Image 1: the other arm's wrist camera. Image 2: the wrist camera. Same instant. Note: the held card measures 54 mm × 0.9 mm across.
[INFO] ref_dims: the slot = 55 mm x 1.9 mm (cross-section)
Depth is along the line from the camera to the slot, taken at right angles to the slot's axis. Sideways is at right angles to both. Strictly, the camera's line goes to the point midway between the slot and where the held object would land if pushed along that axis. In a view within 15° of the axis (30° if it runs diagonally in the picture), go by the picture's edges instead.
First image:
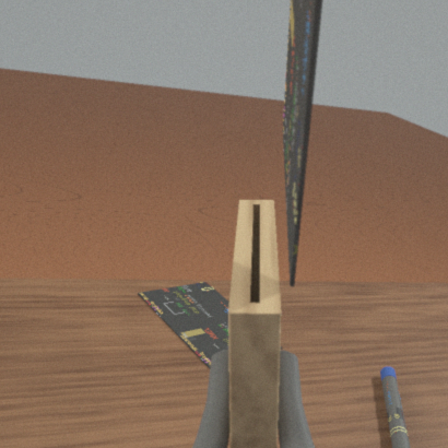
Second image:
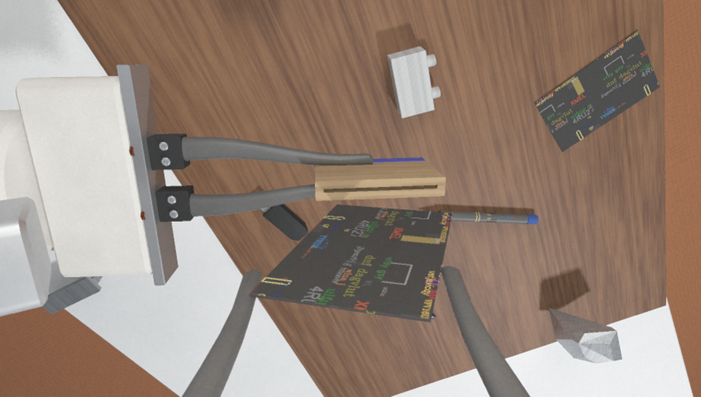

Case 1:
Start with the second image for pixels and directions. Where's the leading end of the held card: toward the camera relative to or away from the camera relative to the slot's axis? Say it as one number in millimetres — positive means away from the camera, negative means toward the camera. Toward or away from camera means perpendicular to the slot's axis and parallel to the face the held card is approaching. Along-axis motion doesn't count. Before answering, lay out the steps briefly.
The second image: leading end at x=392, y=209, slot at x=381, y=188
The first image: leading end at x=287, y=198, slot at x=255, y=244
Let g be the gap along the axis, d the offset away from the second image's camera, and s the offset to the right in the second image
s ≈ 0.1 mm
In the second image it looks 10.9 mm out along the axis: 0.32 g + 0.95 d = 10.9
In the first image it looks 10.6 mm out along the axis: 0.92 g + 0.19 d + 0.35 s = 10.6
Solving: g = 9.8 mm, d = 8.2 mm
=> 8.2
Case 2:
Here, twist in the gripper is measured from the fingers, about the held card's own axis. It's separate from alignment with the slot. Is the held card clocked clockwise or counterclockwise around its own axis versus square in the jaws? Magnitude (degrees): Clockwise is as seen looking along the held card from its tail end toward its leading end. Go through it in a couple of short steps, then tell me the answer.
Across its leading end, its midline runs from x=340, y=205 to x=449, y=213
Square in the fingers, that would run from x=340, y=205 to x=449, y=213
So it's rolled about 0°
=> 0°
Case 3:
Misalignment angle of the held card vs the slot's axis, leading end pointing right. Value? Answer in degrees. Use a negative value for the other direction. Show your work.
Leading end at x=392, y=209
50 mm back along its center line: x=365, y=254
If it were straight, that would be at x=418, y=254
The difference has a component of 45.6 px left
At about 2.81 px/mm, that's 45.6 / 2.81 = 16.2 mm
Its tail end leans asin(16.2 / 50) = 19° that way, so its leading end points right
=> 19
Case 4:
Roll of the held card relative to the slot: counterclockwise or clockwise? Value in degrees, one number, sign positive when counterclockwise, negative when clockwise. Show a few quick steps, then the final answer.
Across its leading end, its midline runs from x=340, y=205 to x=449, y=213
Matched to the slot, that would run from x=340, y=204 to x=449, y=213
So it's rolled about 0°
=> 0
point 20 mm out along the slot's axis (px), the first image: x=256, y=158
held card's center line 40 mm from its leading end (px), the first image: x=300, y=24
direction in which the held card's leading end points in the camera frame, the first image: [-0.01, 0.68, 0.73]
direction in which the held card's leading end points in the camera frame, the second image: [0.28, -0.31, 0.91]
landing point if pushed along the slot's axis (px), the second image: x=389, y=202
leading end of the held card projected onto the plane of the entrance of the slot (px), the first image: x=286, y=238
